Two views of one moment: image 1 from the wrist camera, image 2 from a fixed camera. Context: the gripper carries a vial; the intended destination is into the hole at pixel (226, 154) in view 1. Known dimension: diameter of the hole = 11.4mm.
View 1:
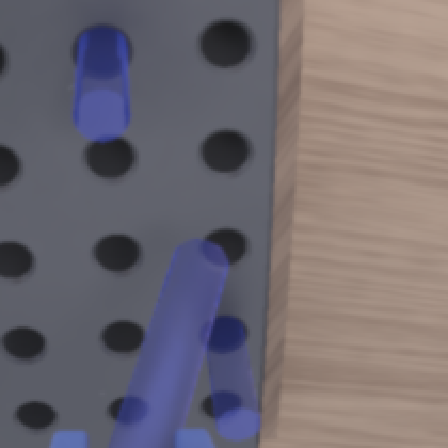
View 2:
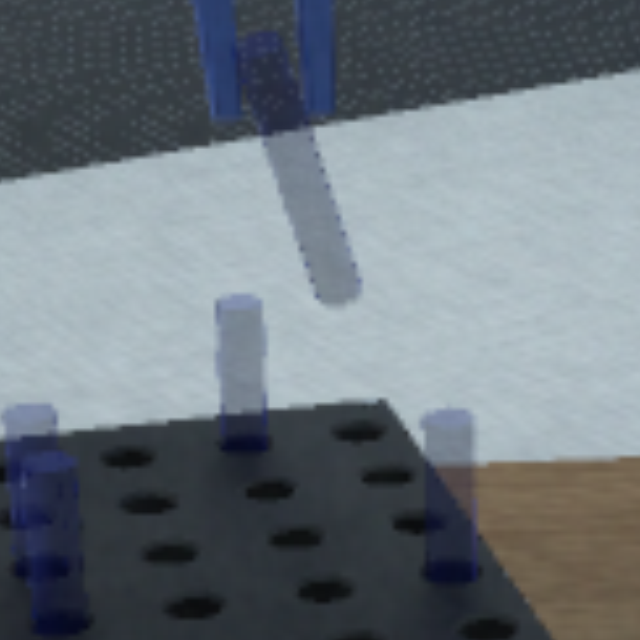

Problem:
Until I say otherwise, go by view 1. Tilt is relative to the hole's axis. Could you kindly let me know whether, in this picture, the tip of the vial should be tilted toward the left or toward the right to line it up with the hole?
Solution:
The tip should be tilted toward the left.
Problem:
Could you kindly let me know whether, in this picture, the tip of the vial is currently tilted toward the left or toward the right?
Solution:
The tip is tilted toward the right.
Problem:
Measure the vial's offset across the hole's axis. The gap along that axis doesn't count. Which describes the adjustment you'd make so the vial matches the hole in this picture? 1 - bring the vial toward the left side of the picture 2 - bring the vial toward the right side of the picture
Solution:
2
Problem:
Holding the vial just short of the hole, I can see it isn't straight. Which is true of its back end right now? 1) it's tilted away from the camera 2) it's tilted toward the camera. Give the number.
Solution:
1
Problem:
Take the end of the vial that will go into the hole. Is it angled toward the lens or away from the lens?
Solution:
Toward the lens
